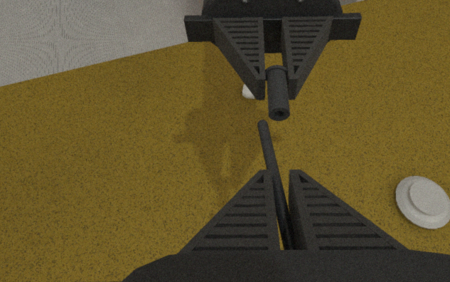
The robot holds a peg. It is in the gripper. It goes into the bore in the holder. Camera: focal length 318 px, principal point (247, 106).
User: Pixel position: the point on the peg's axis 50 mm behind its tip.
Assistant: (285, 223)
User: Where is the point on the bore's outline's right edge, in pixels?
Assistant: (284, 114)
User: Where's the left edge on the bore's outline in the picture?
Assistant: (273, 114)
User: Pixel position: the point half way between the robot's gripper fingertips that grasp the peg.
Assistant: (279, 187)
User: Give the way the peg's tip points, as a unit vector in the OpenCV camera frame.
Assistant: [-0.15, -0.74, 0.65]
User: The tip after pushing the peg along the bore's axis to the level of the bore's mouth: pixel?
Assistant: (261, 111)
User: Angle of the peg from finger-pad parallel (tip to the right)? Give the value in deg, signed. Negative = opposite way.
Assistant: -9
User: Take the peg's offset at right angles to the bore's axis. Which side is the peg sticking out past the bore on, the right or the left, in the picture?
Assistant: left
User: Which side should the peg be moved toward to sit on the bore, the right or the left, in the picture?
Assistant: right
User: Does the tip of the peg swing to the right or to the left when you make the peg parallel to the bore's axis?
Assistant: Right
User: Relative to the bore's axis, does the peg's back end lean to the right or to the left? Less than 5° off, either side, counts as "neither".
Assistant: Right
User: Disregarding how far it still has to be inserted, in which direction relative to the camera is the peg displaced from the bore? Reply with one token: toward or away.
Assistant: toward
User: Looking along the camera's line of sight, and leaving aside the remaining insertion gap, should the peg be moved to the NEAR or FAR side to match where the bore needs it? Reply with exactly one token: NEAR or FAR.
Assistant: FAR
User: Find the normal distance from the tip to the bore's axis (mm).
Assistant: 9 mm
